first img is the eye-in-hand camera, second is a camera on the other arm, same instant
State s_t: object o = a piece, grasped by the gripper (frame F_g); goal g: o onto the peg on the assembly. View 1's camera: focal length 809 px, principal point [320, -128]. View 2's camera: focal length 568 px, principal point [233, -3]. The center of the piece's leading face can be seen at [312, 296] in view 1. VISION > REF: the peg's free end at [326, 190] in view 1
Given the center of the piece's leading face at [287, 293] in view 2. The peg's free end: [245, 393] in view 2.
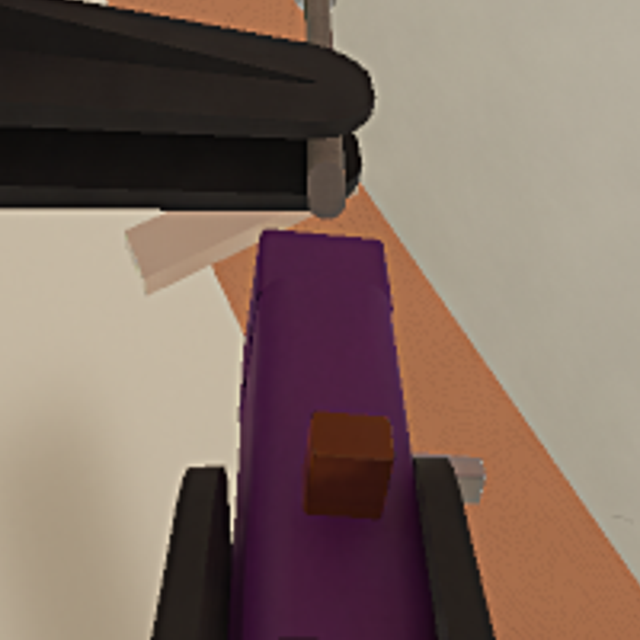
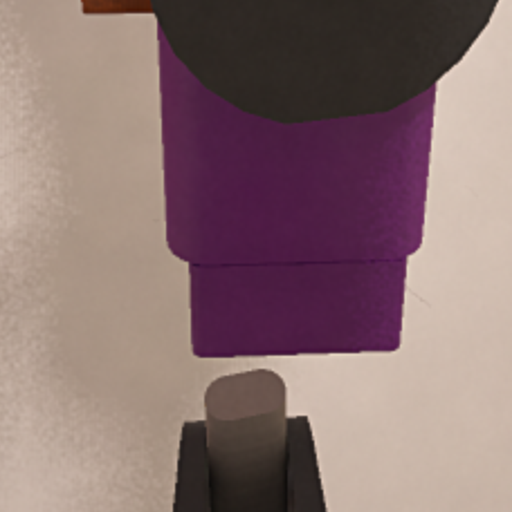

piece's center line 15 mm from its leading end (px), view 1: [316, 431]
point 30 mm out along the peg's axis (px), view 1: [339, 421]
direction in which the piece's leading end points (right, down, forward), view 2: [0.01, 0.97, 0.26]
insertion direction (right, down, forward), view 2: [0.03, 0.96, 0.27]
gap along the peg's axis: 12.5 mm
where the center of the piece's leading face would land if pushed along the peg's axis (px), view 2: [287, 405]
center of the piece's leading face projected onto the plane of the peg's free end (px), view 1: [310, 217]

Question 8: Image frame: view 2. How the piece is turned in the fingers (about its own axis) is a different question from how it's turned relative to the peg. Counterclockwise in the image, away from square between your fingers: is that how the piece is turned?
No

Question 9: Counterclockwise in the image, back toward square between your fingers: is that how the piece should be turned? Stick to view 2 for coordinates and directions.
Yes

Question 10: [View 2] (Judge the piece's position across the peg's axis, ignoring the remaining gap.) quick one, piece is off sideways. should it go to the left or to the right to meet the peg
to the left

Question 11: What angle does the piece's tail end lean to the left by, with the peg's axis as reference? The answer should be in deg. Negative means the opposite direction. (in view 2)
-1

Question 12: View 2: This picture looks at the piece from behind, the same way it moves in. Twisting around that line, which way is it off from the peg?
Clockwise.

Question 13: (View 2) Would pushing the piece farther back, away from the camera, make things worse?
No
